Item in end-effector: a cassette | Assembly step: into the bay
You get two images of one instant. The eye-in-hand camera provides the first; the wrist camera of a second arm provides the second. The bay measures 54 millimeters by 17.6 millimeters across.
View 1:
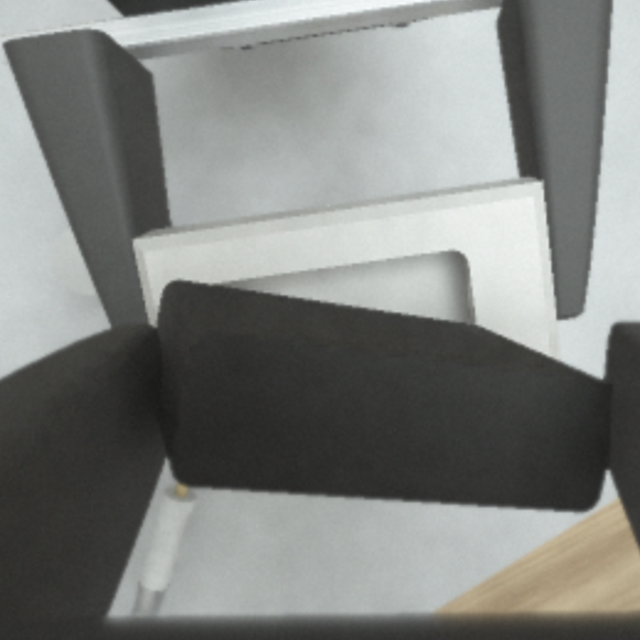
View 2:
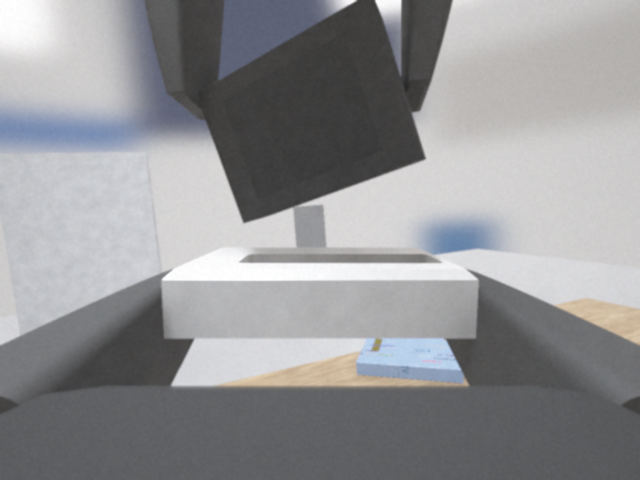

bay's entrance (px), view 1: [321, 317]
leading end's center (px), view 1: [329, 356]
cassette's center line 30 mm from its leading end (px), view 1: [393, 410]
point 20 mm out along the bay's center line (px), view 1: [312, 347]
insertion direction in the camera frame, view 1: [-0.01, -0.20, 0.98]
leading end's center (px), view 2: [331, 192]
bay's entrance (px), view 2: [338, 258]
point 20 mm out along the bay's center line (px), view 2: [339, 186]
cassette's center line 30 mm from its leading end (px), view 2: [295, 88]
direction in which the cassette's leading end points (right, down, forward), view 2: [0.33, 0.94, 0.09]
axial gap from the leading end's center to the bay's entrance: 18.3 mm
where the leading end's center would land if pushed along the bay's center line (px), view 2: [331, 257]
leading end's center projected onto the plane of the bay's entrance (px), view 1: [335, 327]
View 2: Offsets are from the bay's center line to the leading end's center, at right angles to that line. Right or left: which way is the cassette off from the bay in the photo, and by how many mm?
Left, 2.2 mm
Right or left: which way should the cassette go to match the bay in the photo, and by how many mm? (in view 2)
Right, 2.2 mm
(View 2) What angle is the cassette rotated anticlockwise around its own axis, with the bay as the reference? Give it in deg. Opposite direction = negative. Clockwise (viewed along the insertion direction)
-20
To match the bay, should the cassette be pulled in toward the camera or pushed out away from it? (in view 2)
Pulled in
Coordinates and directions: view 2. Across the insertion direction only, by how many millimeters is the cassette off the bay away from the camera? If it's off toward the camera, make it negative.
+2.0 mm
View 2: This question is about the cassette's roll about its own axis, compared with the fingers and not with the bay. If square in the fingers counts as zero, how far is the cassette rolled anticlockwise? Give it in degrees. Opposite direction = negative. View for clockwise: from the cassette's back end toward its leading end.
-12
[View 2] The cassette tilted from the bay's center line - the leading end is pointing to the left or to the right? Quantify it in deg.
right, 19°
